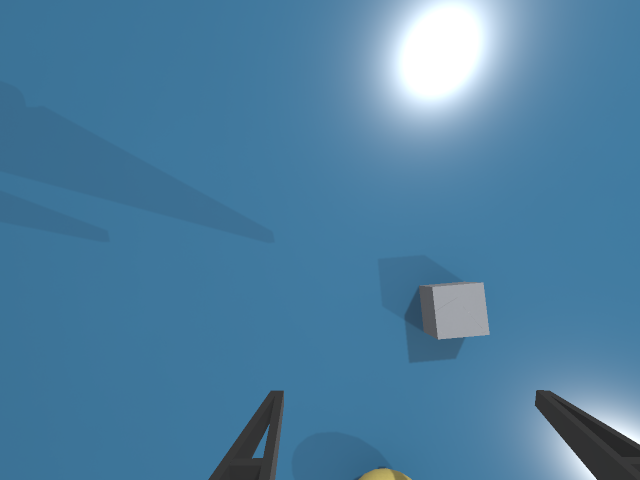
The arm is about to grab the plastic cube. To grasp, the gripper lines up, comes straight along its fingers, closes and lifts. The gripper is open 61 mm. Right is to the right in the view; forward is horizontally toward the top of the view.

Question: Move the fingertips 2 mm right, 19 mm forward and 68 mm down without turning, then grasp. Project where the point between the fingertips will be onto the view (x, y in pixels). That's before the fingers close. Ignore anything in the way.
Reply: [375, 300]

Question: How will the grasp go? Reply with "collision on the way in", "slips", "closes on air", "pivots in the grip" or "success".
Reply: collision on the way in

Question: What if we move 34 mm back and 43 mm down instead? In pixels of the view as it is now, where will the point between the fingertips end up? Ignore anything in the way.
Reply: [382, 463]

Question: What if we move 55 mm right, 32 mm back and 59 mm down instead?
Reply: [519, 437]

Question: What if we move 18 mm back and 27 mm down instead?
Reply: [390, 432]
